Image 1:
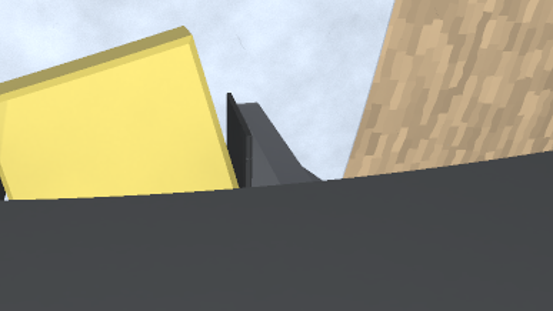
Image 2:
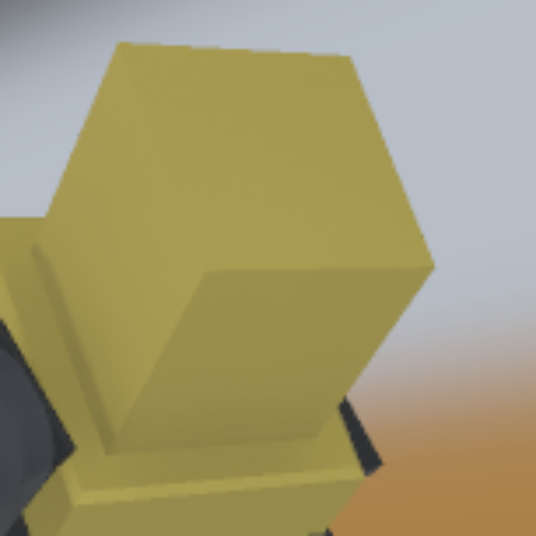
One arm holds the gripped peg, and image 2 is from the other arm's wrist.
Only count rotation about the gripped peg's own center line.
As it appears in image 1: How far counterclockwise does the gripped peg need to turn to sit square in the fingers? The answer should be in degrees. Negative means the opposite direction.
-15

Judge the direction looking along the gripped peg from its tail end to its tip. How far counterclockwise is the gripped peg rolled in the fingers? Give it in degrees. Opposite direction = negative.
15

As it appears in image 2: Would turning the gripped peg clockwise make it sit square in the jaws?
no

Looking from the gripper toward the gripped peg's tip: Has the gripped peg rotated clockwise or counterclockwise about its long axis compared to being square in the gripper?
counterclockwise
